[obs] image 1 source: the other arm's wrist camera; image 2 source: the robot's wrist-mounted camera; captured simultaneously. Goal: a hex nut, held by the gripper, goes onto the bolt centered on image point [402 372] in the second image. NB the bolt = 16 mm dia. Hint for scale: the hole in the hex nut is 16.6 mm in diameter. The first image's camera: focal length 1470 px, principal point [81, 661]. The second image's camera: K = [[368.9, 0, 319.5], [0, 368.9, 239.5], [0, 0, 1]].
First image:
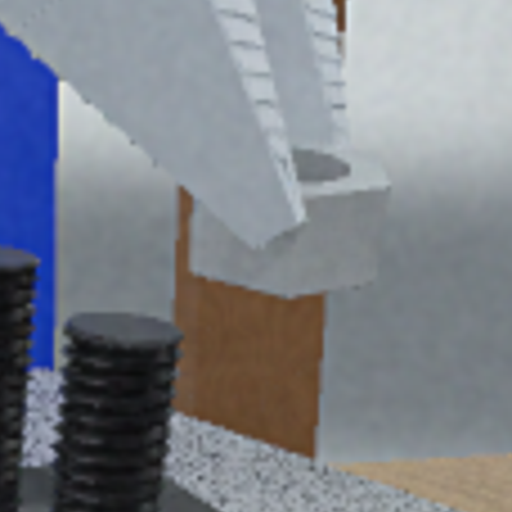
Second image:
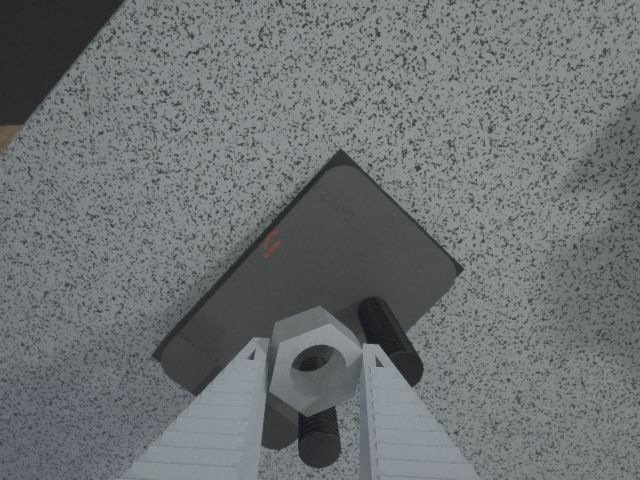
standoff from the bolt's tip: 5.1 mm
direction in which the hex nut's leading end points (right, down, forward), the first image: [-0.04, 0.82, 0.57]
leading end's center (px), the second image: [309, 348]

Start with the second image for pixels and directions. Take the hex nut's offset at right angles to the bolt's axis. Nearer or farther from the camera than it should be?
nearer

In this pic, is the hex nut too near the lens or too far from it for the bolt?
Too near
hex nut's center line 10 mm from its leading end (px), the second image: [315, 364]
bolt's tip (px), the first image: [124, 325]
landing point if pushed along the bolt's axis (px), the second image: [309, 340]
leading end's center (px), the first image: [279, 261]
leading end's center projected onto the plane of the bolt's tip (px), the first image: [274, 297]
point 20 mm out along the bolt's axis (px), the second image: [420, 409]
